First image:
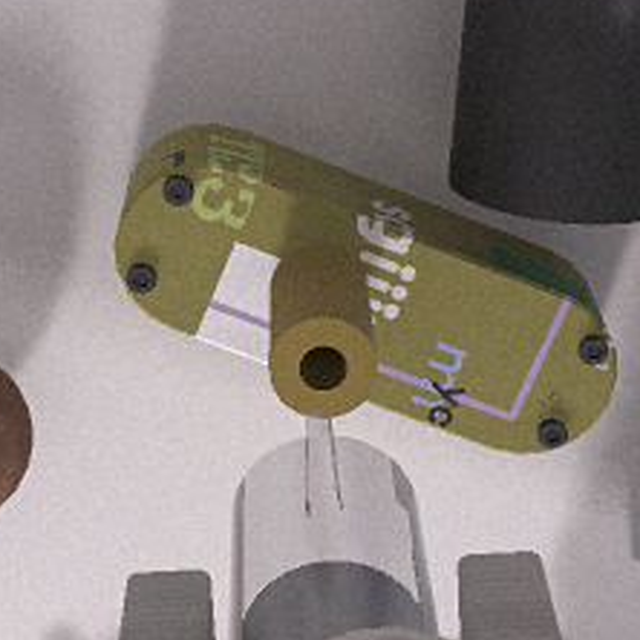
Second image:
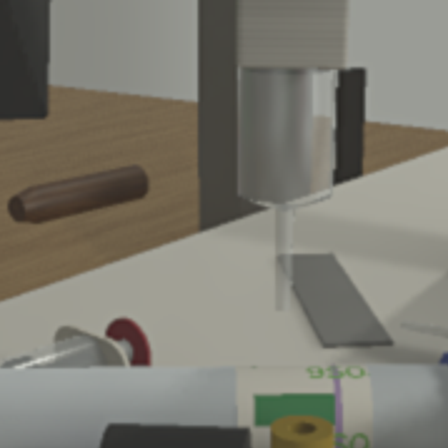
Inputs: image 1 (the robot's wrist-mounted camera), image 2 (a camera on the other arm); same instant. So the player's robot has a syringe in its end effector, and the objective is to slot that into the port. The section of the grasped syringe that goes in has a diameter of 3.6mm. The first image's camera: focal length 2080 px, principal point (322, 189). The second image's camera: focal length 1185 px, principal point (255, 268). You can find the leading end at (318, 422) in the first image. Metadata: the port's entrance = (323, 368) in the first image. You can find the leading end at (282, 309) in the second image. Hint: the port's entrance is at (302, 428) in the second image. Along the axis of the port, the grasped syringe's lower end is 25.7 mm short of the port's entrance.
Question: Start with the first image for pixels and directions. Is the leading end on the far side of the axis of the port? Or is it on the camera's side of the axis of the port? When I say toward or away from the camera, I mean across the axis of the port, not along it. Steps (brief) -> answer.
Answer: The first image: leading end at (318, 422), port at (323, 368)
The second image: leading end at (282, 309), port at (302, 428)
Let g be the gap along the axis, d the offset away from the first image's camera, and s the offset to the right in the first image
s ≈ -0.9 mm
In the first image it looks 5.7 mm out along the axis: 0.38 g + 0.92 d = 5.7
In the second image it looks 22.9 mm out along the axis: 0.91 g + 0.02 d + 0.41 s = 22.9
Solving: g = 25.7 mm, d = -4.4 mm
Answer: camera's side
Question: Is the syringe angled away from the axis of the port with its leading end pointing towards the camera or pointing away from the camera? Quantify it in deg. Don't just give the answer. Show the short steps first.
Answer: If it were straight, the syringe would be seen about 24° from end-on
It's seen about 24° from end-on
Its tail end leans 24 - 24 = 0°
Answer: 0°
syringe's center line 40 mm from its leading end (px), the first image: (331, 608)
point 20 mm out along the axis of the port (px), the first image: (327, 438)
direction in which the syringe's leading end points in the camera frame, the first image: [-0.03, -0.30, 0.95]
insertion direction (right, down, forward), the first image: [-0.02, -0.30, 0.95]
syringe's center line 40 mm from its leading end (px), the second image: (286, 104)
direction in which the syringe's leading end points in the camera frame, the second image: [-0.01, 0.96, 0.28]
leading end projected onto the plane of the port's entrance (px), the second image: (280, 429)
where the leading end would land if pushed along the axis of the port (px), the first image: (314, 334)
